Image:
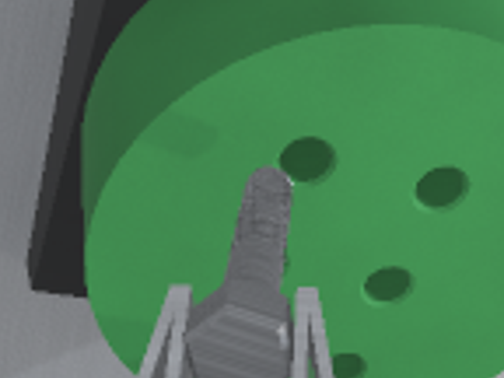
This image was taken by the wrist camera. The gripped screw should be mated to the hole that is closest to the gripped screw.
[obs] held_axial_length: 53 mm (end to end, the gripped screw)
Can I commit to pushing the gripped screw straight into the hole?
No. Swing the gripped screw's rear end 8° right and 18° away from the camera, pivoting on its tip. Shift the gripped screw 7.0 mm right and 3.4 mm away from the camera. Then slide it straight in.
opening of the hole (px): (306, 163)
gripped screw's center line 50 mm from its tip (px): (241, 344)
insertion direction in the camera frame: [-0.18, -0.70, 0.69]
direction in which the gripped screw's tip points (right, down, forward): [0.02, -0.49, 0.87]
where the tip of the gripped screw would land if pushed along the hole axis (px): (262, 157)
